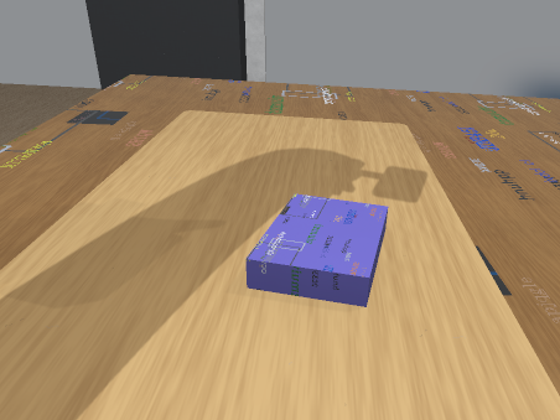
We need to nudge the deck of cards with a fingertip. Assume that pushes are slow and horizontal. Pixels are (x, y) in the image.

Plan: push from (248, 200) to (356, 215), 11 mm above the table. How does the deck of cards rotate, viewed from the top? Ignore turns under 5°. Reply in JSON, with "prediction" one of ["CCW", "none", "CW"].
{"prediction": "CW"}
